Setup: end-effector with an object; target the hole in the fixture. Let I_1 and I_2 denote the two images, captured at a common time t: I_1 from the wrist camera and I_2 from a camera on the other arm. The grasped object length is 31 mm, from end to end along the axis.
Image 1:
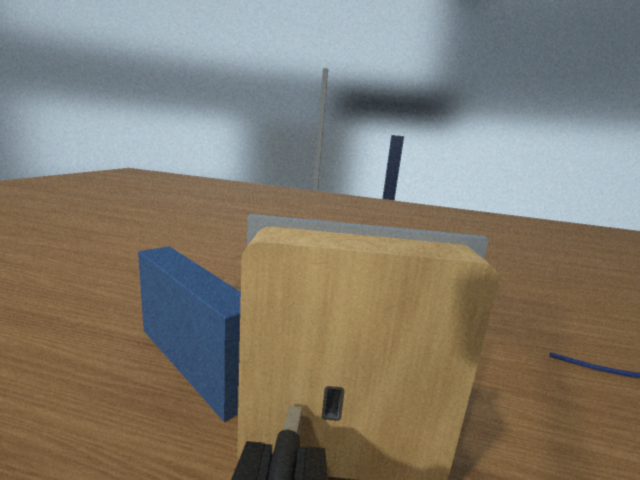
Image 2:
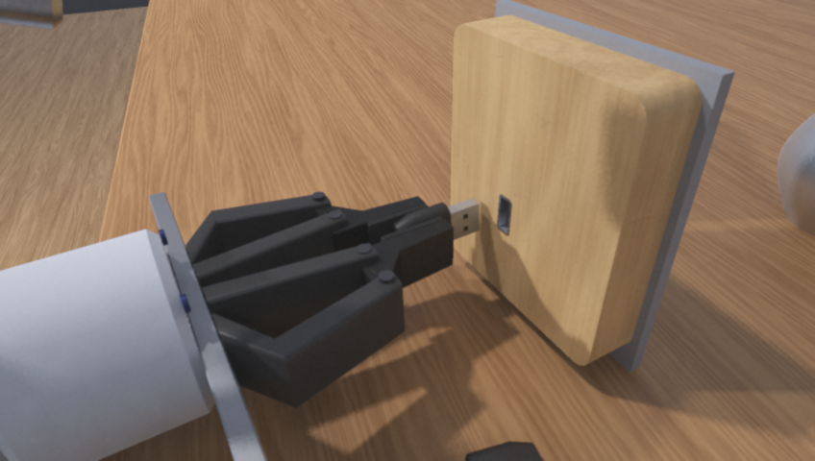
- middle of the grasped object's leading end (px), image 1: (294, 419)
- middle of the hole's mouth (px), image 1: (332, 403)
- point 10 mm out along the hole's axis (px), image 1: (332, 426)
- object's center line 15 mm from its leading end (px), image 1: (286, 458)
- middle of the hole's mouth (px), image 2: (504, 215)
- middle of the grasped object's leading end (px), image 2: (476, 214)
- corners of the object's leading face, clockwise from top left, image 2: (472, 197), (479, 203), (479, 230), (473, 224)
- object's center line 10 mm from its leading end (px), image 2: (452, 223)
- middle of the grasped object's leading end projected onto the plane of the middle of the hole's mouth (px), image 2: (481, 212)
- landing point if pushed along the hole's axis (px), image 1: (295, 414)
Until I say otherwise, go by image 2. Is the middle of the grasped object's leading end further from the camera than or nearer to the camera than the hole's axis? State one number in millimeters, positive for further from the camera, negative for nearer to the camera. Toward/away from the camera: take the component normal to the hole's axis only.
+13.7
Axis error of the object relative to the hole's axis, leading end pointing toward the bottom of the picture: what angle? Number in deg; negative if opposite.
0
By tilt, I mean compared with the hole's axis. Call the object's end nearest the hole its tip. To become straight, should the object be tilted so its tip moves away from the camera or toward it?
It should be tilted so its tip moves away from the camera.
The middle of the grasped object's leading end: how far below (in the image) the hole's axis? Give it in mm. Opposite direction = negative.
-3.6
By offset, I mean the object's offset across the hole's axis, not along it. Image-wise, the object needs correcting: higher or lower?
Lower
